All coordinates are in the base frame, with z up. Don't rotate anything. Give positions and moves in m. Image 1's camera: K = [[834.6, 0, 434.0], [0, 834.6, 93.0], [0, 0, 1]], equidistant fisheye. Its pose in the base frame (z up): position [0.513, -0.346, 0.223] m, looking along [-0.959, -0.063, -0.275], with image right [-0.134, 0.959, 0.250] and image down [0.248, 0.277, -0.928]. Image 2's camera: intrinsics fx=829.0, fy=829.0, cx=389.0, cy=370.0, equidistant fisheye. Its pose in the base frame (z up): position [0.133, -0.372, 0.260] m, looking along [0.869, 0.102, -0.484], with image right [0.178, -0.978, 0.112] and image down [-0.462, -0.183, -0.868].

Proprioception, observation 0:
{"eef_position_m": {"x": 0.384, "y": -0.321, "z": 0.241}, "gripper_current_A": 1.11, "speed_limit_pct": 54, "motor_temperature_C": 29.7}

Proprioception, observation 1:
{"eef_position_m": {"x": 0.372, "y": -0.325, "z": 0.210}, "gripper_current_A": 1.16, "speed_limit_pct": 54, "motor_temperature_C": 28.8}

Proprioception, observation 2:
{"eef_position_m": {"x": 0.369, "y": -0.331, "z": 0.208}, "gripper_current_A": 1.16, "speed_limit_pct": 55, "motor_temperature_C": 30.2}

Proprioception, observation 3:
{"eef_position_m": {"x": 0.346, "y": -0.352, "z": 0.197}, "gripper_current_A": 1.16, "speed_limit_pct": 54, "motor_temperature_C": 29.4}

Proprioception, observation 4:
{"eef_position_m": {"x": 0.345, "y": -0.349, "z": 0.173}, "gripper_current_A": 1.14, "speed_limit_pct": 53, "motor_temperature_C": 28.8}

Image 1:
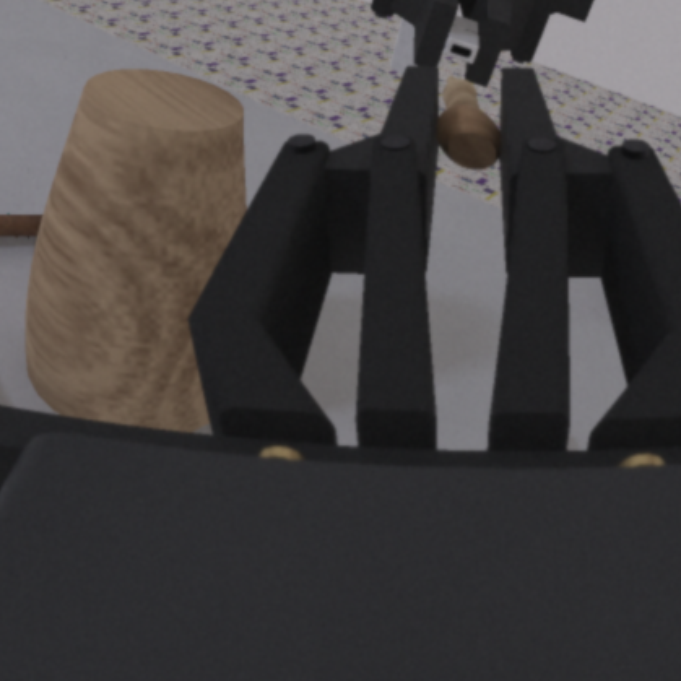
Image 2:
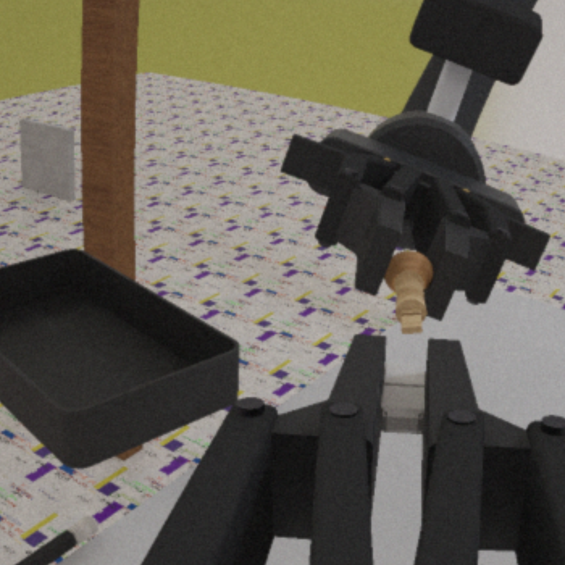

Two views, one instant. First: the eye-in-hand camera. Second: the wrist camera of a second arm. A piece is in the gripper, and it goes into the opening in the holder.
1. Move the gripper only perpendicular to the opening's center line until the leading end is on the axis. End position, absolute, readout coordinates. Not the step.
{"x": 0.345, "y": -0.348, "z": 0.172}

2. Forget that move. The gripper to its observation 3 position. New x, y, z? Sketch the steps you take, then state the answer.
Now at {"x": 0.345, "y": -0.349, "z": 0.173}
Move by {"x": 0.001, "y": -0.003, "z": 0.024}
x: 0.345 + 0.001 = 0.346
y: -0.349 - 0.003 = -0.352
z: 0.173 + 0.024 = 0.197
=> {"x": 0.346, "y": -0.352, "z": 0.197}

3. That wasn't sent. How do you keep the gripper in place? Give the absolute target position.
{"x": 0.345, "y": -0.349, "z": 0.173}
